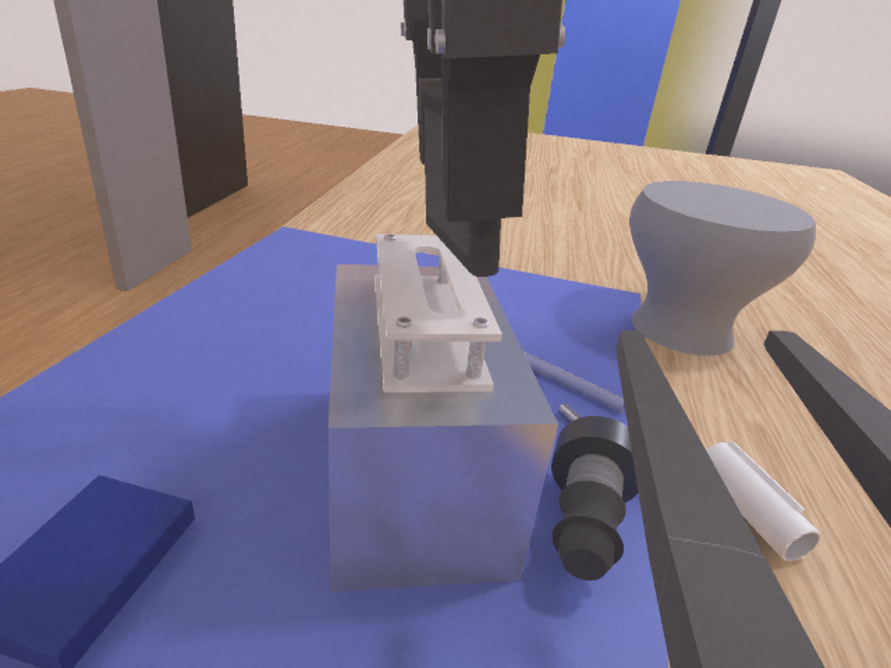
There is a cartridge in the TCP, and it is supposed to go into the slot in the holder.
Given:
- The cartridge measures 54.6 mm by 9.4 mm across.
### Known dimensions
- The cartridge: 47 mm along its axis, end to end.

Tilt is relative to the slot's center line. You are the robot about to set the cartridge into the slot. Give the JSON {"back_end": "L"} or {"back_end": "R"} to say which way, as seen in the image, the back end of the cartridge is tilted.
{"back_end": "L"}
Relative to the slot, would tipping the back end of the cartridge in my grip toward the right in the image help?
Yes
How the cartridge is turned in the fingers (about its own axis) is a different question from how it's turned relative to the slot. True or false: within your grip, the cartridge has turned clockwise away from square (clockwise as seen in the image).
False
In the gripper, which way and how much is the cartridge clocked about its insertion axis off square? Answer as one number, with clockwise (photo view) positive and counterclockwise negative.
-10°
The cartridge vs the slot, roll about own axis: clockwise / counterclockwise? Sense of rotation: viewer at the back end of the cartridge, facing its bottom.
Counterclockwise
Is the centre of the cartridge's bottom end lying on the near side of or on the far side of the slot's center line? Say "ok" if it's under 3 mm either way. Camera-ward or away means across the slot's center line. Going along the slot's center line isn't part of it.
ok
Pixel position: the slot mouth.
[435, 275]
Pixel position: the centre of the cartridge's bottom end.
[458, 246]
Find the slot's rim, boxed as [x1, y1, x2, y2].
[414, 246, 460, 313]
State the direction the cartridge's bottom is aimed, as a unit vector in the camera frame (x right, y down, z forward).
[0.01, 0.87, 0.49]
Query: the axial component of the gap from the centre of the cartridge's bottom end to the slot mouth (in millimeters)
12.5
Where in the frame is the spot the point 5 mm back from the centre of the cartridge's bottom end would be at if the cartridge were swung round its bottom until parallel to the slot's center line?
[460, 232]
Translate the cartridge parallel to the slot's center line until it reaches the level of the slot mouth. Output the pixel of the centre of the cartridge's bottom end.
[455, 279]
